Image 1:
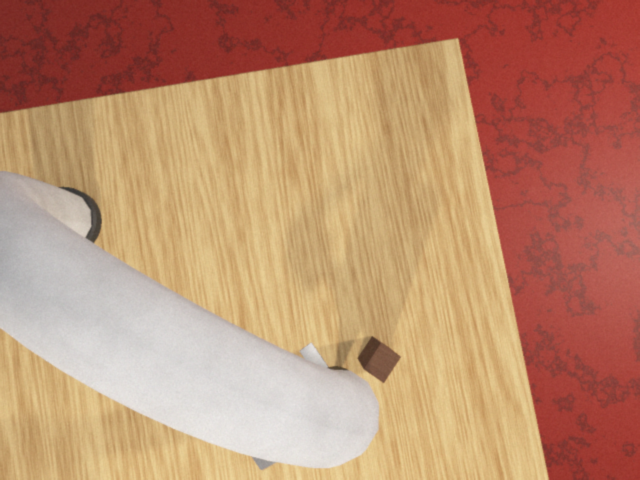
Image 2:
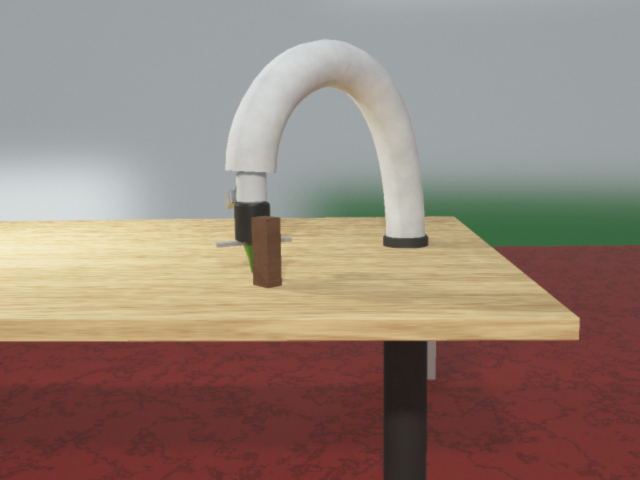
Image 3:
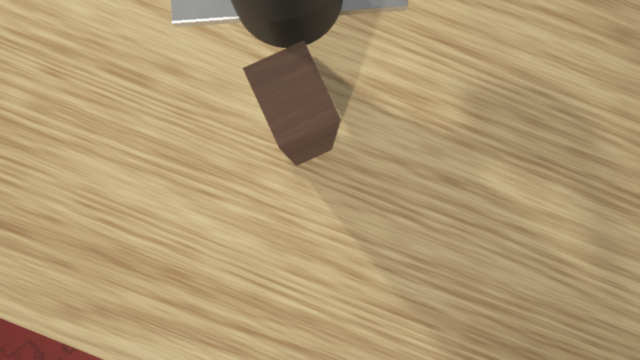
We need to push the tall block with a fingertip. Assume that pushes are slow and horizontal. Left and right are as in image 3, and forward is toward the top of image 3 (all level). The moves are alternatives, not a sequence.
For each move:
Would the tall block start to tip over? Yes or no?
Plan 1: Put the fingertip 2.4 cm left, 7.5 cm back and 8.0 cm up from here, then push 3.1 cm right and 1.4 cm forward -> Yes
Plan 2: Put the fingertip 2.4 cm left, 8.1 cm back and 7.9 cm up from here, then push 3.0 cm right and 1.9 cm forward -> Yes
